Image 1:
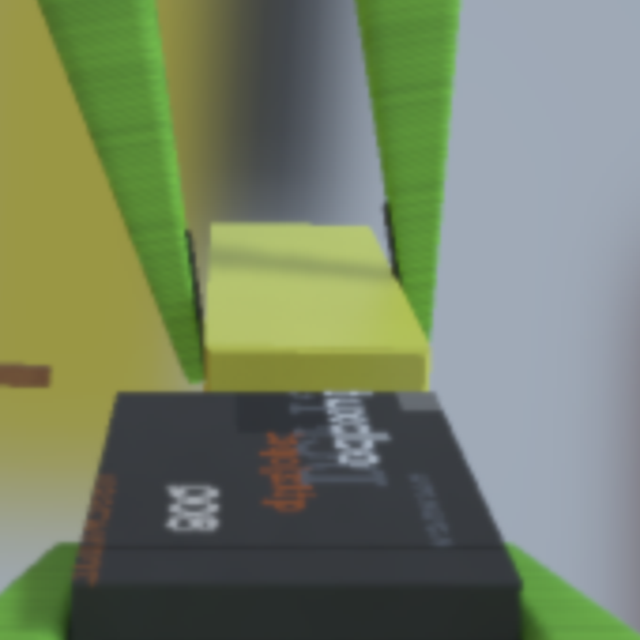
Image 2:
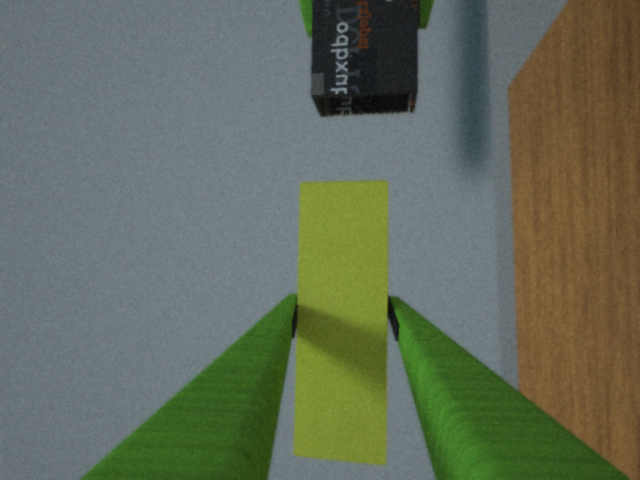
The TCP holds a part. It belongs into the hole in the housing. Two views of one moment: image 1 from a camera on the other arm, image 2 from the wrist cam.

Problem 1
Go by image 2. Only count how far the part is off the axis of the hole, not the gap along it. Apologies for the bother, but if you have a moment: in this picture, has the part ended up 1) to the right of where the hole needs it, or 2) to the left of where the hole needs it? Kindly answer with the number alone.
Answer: 2
